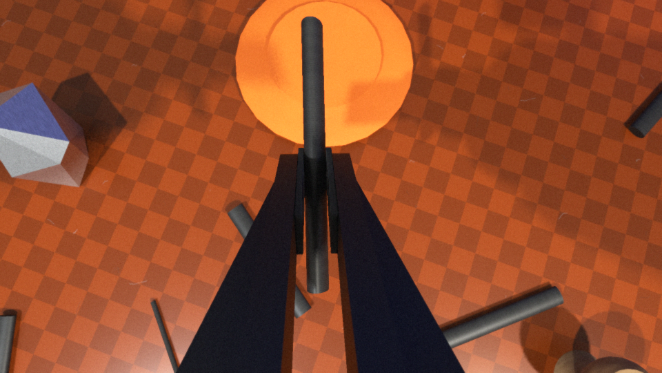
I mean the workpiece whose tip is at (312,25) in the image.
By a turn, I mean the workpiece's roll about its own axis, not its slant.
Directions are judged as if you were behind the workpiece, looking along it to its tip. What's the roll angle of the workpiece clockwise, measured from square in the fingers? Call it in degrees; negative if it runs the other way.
-8
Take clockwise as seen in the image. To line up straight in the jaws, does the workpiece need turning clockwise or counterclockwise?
clockwise
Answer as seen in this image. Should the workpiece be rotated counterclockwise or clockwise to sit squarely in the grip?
clockwise
